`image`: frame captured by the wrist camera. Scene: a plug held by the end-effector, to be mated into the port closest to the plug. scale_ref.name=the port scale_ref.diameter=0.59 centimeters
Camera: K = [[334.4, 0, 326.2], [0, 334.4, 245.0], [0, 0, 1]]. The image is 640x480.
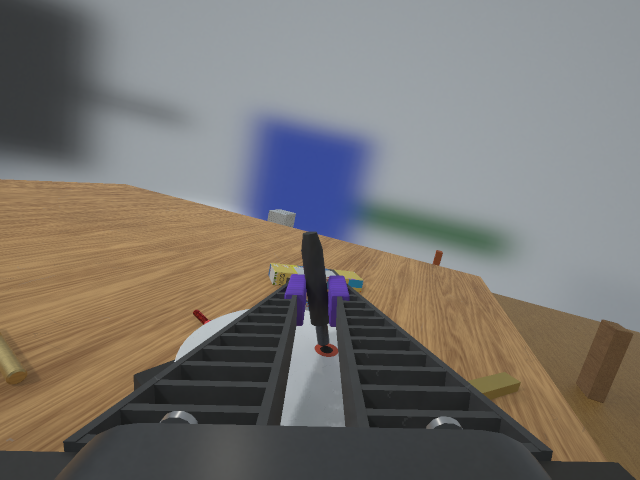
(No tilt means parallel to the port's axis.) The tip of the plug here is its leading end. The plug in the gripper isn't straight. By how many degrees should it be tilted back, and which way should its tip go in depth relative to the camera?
2°, tip away from the camera
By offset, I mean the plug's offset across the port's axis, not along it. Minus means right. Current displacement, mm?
1.6 mm
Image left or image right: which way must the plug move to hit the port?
Image right
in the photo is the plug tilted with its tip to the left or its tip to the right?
right
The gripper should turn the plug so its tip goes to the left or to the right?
So the tip goes to the left.
